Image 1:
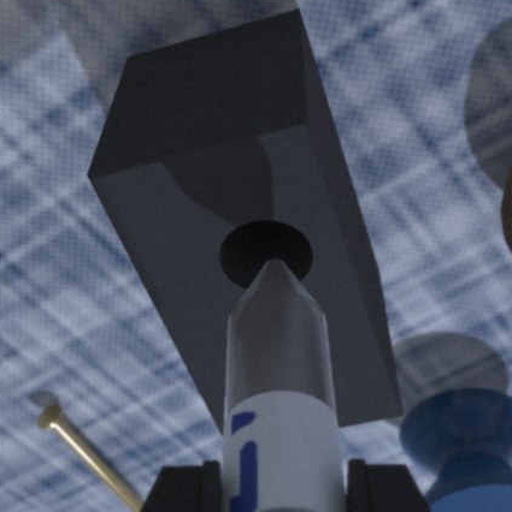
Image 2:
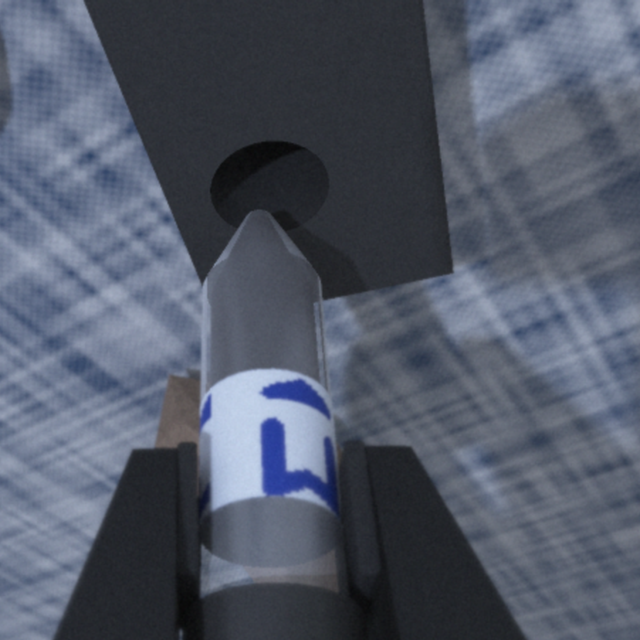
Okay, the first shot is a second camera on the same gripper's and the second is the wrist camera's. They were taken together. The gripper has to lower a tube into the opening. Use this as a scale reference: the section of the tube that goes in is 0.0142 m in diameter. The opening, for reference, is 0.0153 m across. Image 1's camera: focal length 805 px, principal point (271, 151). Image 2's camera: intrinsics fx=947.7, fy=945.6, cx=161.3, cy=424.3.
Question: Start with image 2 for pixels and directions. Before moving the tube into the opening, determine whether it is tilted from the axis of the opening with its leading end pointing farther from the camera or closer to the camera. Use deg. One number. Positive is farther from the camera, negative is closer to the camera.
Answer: +0.2

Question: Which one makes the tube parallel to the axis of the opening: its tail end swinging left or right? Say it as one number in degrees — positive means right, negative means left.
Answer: +1.2

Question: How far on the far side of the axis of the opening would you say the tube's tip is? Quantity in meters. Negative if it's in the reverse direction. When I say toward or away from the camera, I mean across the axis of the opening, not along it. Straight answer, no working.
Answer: +0.001

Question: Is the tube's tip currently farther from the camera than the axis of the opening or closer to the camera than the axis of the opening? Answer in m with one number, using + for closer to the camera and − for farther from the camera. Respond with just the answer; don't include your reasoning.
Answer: -0.001

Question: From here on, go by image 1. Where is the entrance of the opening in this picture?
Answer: (265, 257)

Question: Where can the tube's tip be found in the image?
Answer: (275, 267)

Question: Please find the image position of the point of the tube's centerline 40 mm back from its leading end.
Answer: (283, 497)

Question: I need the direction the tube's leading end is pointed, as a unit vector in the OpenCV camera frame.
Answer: [-0.02, -0.54, 0.84]

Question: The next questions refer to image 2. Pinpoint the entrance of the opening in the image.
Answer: (269, 189)

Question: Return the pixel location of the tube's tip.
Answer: (258, 220)

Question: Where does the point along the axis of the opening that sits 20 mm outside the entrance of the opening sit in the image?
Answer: (278, 302)

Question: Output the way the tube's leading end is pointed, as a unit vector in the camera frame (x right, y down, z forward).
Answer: [0.04, -0.81, 0.59]

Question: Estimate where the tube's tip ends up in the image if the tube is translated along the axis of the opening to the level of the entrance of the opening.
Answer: (257, 198)

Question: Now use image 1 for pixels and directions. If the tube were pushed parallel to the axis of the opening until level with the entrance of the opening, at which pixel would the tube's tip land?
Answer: (275, 250)

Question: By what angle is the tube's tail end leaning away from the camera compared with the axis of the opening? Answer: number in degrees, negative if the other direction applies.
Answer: +0.1
